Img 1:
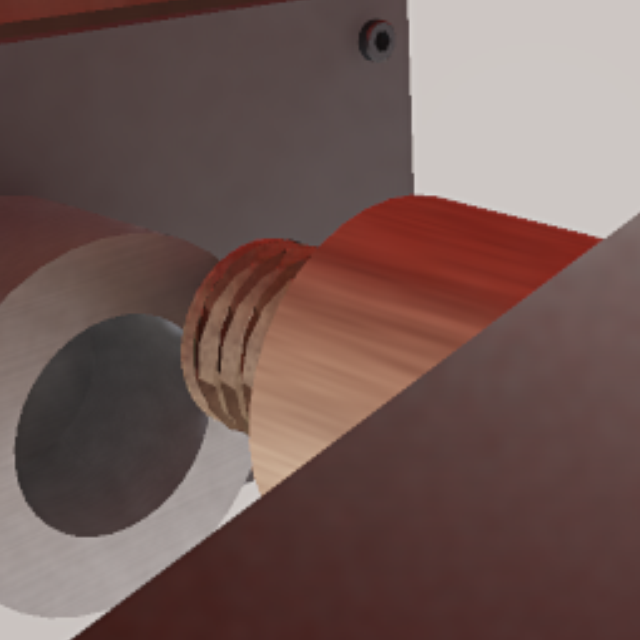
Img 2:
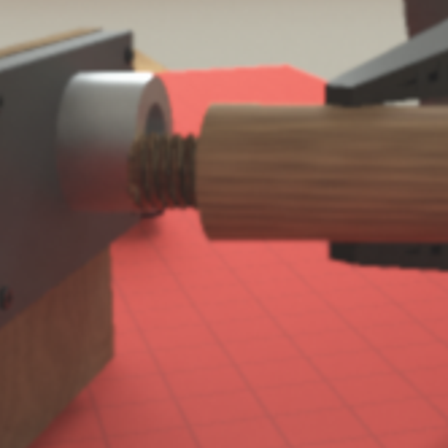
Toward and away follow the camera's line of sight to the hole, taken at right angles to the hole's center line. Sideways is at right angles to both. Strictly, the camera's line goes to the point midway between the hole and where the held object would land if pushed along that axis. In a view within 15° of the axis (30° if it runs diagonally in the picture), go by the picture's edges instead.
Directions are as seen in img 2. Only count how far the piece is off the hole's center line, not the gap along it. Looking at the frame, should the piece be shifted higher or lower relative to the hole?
Higher

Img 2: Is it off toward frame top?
No

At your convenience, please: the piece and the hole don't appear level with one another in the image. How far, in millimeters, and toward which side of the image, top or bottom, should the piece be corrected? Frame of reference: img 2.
Toward the top, 5.8 mm

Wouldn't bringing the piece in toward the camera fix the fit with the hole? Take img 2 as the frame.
No

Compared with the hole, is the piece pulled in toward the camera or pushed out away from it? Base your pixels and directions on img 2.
Pulled in
